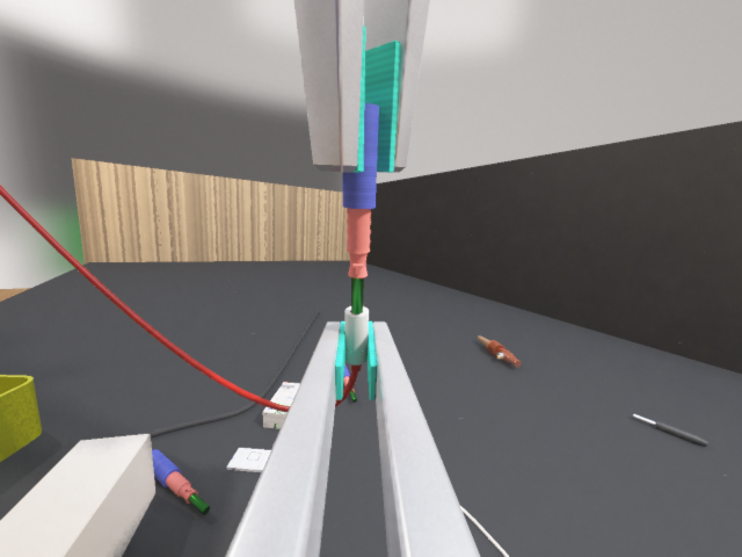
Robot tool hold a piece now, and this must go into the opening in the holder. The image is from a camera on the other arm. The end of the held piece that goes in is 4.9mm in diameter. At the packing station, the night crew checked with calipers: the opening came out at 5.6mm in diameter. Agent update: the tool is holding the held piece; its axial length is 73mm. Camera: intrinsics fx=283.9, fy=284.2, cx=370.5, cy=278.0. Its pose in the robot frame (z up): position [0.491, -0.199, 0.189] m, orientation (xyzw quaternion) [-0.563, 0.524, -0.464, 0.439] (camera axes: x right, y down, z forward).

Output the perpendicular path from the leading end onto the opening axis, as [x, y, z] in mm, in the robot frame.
[2.1, 0.3, 0.4]

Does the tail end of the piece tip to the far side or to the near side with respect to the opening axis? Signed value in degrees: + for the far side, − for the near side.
0

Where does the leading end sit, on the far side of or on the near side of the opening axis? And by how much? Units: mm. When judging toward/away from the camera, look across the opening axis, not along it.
near side, 2 mm

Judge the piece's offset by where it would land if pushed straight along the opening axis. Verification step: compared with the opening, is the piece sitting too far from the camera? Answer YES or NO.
NO

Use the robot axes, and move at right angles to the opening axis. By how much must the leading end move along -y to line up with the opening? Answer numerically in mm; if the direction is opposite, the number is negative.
0

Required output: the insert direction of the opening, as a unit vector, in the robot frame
[0.20, -0.03, -0.98]
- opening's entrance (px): x=356, y=311
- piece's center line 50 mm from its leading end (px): x=359, y=182
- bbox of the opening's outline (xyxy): [350, 307, 363, 314]
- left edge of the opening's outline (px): x=350, y=311
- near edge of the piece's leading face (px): x=357, y=314
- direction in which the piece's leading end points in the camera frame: [-0.03, 0.93, 0.37]
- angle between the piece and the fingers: 0°
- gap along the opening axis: 1 mm
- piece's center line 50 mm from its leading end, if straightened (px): x=358, y=182
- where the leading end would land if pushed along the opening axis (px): x=357, y=313
